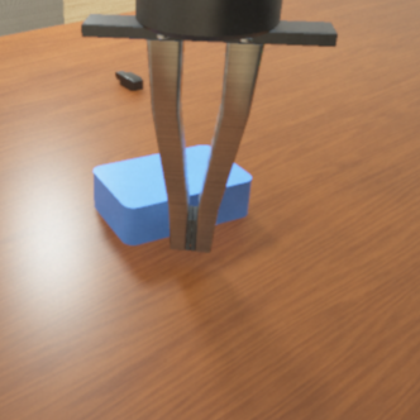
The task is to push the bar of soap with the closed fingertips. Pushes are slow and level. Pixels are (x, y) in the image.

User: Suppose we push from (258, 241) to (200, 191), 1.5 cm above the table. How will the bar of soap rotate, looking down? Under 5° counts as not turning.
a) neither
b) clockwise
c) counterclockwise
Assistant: c
